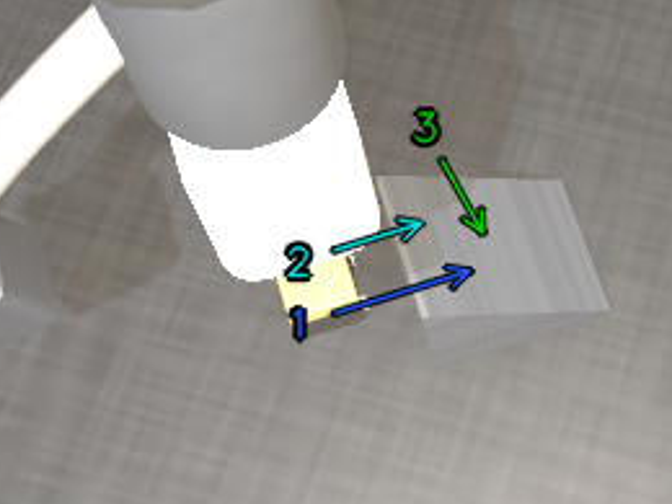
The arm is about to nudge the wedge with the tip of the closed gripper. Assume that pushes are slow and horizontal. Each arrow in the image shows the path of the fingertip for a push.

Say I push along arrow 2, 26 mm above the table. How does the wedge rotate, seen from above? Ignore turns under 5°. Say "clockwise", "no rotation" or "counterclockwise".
clockwise
